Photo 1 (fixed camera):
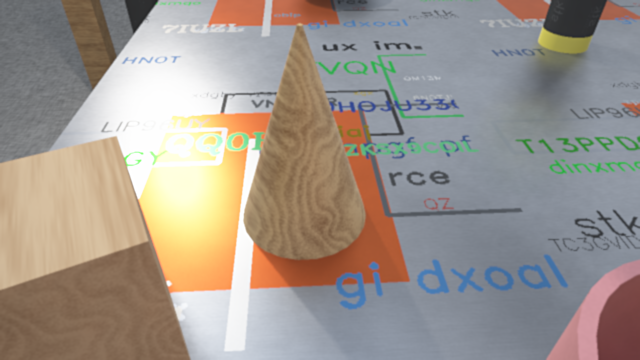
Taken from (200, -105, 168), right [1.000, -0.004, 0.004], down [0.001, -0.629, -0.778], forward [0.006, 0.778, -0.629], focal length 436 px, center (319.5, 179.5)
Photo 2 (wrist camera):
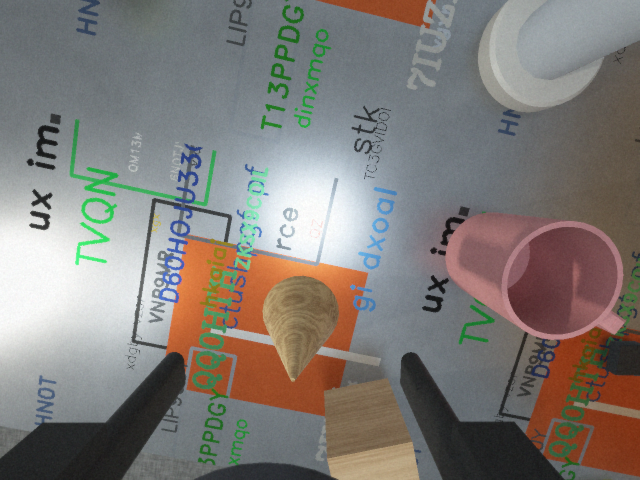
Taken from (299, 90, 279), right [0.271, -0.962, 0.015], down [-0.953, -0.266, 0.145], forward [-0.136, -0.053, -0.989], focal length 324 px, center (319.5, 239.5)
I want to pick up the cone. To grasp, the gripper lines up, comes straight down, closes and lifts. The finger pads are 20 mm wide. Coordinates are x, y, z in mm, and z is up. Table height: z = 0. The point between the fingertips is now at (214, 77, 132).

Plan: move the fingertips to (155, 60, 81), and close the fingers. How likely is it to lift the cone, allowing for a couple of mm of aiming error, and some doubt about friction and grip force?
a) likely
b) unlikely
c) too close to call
b

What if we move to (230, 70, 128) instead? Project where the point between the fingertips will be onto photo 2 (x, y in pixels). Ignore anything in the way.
(316, 339)

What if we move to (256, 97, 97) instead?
(283, 262)

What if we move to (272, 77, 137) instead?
(326, 261)

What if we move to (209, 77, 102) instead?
(294, 349)

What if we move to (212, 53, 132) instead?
(340, 386)

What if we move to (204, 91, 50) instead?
(279, 318)

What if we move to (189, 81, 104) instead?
(279, 381)

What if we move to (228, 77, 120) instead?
(301, 333)
